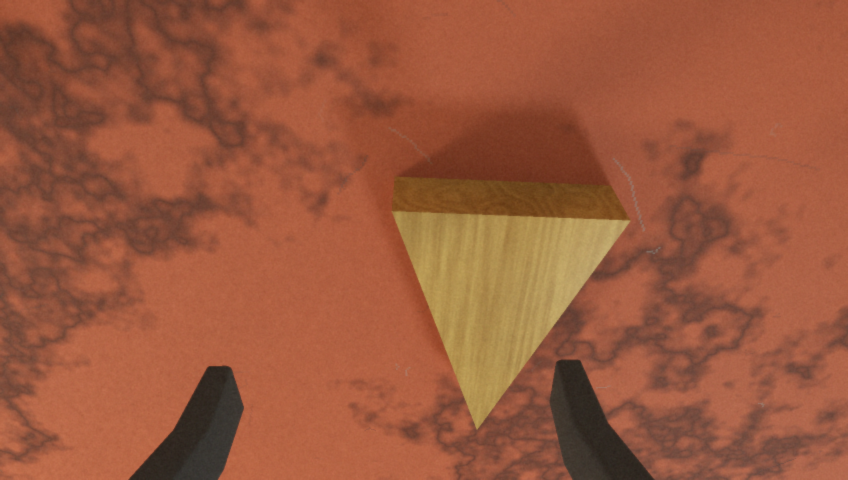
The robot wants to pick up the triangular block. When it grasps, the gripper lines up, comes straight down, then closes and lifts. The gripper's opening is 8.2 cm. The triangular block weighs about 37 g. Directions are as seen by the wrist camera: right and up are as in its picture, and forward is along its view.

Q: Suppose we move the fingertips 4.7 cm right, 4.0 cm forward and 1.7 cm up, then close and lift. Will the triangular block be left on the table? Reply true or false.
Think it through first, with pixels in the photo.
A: Open fingertips: (420, 306) and (667, 301)
Their height above the table: 1.0 cm
Way in: clear.
The fingers overlap it by 1.0 cm from their tips.
Width at the pads: 4.1 cm
Once gripped, the pads press on it about 20° from head-on.
Weight: about 37 g
Center of mass: (494, 281), 0.9 cm horizontally from the middle of where it's gripped
The pads can hold that.
Answer: false

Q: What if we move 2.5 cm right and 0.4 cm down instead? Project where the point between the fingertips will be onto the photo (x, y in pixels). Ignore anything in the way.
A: (488, 402)

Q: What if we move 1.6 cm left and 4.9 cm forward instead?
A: (356, 349)

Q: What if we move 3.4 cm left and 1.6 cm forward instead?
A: (279, 371)

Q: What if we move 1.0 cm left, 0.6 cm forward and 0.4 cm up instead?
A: (357, 367)

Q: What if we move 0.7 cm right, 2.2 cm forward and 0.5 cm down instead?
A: (422, 383)

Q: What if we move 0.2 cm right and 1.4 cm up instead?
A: (403, 331)
